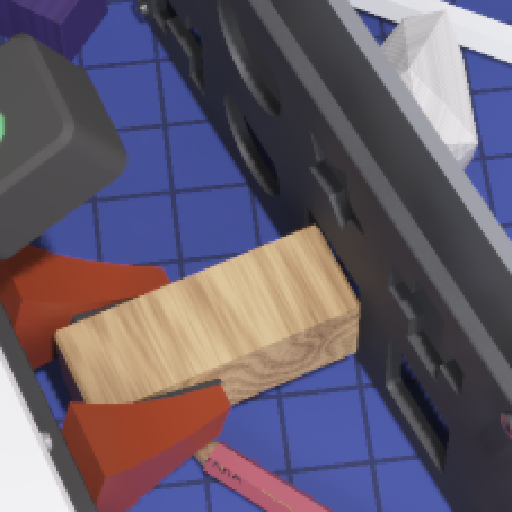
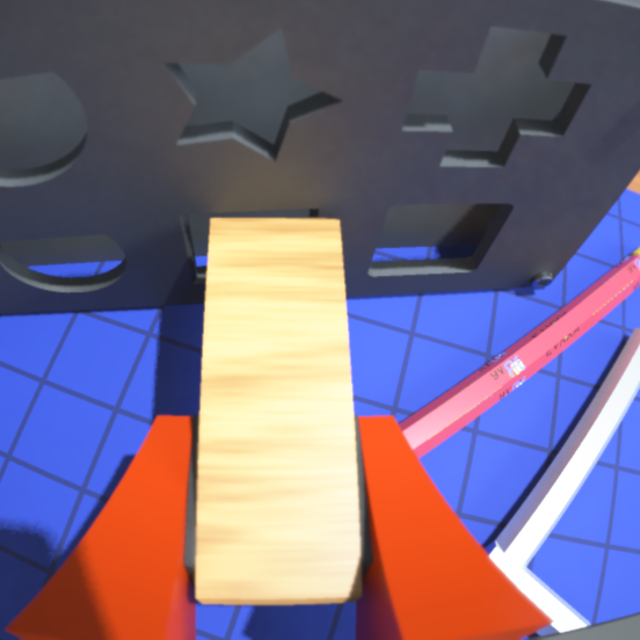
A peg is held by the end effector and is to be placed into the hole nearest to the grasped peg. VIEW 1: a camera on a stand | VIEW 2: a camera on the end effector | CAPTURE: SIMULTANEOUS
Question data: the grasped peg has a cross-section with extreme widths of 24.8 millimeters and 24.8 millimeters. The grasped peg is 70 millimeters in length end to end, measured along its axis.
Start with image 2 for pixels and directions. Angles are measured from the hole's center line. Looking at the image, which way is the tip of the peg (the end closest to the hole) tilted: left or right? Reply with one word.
right
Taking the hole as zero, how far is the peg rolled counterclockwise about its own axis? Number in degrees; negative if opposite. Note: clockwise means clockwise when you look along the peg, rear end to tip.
0
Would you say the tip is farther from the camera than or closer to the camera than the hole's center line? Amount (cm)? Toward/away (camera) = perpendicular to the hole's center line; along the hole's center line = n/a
Closer, 0.04 cm
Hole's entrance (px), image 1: (331, 271)
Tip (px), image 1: (338, 287)
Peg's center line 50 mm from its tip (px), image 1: (151, 365)
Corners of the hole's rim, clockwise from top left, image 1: (307, 208), (358, 288), (355, 334), (306, 256)
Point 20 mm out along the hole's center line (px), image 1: (260, 306)
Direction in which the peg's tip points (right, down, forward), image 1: [0.91, -0.38, 0.20]
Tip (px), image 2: (273, 250)
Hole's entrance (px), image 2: (250, 249)
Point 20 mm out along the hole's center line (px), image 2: (255, 335)
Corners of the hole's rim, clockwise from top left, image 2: (185, 217), (313, 211), (304, 276), (196, 281)
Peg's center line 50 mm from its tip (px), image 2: (275, 491)
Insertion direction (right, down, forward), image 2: [-0.07, -0.88, 0.48]
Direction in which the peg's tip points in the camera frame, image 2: [-0.01, -0.88, 0.48]
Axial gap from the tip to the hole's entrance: 0.09 cm
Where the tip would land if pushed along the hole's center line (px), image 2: (273, 246)
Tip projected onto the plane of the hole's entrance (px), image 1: (341, 286)
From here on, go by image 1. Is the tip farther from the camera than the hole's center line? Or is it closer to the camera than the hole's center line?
Closer
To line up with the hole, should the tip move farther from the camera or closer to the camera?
Farther
